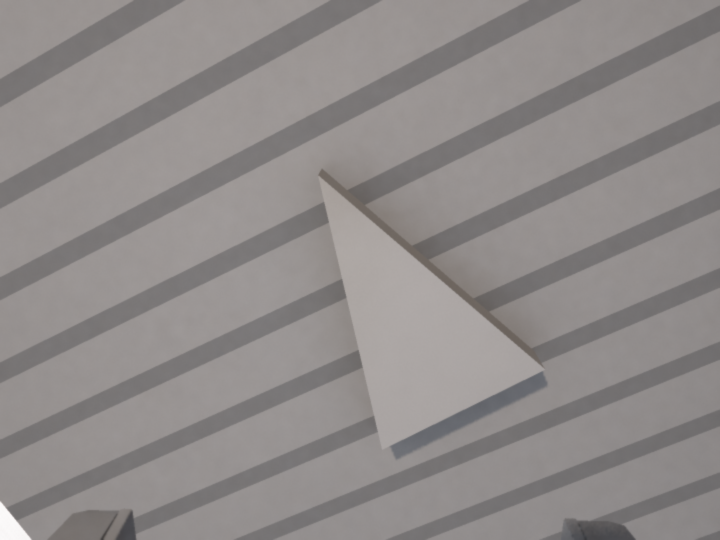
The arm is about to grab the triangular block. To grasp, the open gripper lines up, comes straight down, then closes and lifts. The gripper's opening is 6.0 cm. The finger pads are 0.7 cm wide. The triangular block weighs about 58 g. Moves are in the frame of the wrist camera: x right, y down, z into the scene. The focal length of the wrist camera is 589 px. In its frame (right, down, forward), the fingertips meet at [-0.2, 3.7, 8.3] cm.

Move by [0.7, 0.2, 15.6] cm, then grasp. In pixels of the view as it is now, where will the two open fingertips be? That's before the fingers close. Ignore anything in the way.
[297, 363] and [445, 366]

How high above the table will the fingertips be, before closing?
0.6 cm

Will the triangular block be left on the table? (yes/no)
yes
